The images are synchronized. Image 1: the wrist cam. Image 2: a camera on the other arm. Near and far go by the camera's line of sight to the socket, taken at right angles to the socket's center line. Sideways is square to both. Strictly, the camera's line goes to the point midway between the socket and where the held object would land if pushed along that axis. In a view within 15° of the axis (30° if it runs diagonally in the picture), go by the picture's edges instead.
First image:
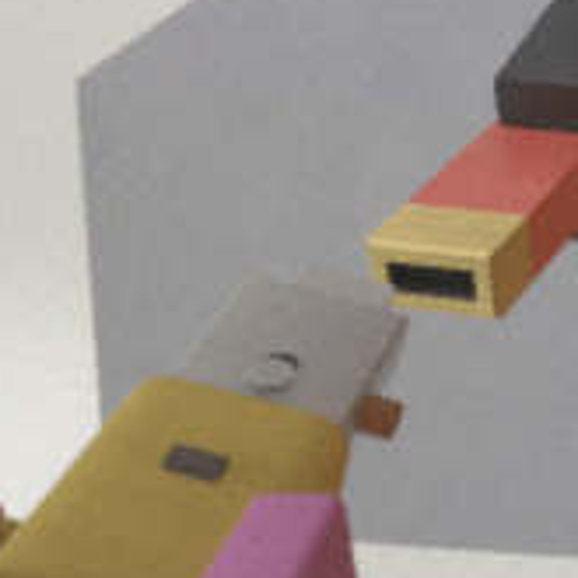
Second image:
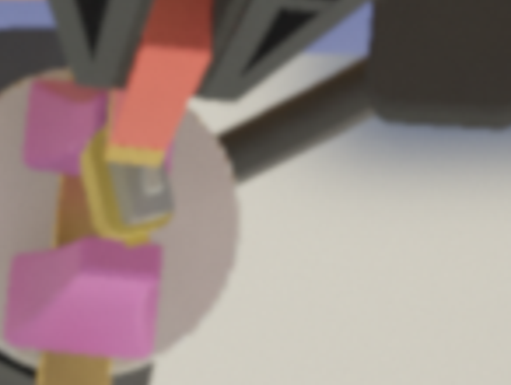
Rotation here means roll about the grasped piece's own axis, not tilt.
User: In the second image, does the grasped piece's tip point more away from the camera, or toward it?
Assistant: toward
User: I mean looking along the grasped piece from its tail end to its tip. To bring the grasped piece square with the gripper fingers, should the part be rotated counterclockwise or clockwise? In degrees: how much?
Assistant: 19° counterclockwise
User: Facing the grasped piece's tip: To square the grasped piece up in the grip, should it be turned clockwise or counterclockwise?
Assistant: clockwise
